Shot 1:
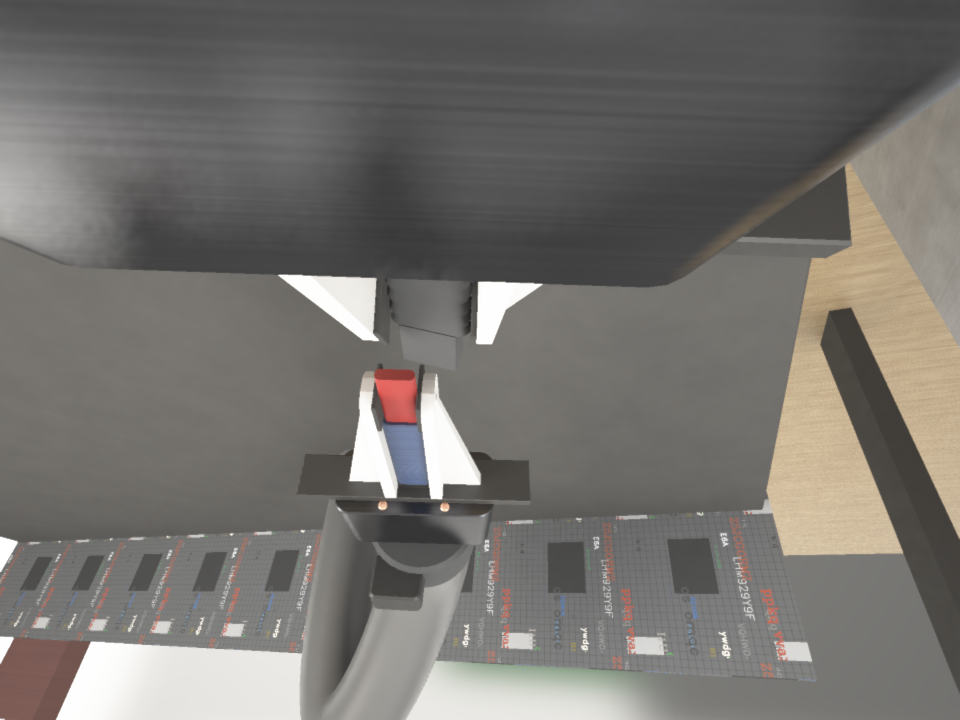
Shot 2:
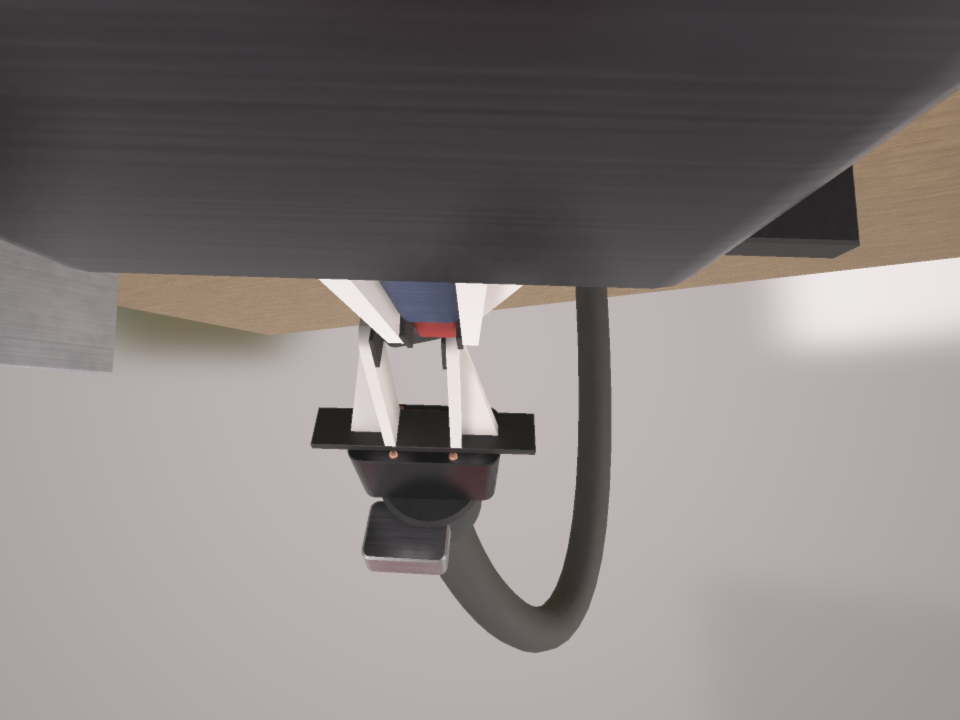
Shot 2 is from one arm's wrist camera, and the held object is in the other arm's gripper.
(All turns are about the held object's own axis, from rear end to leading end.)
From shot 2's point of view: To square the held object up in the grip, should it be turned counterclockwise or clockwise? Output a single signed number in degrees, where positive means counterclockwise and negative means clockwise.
-13
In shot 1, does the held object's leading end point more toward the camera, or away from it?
away
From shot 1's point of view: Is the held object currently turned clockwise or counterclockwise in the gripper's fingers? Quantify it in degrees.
clockwise, 13 deg
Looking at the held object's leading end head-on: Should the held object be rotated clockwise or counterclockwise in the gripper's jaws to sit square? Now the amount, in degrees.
clockwise, 13 deg
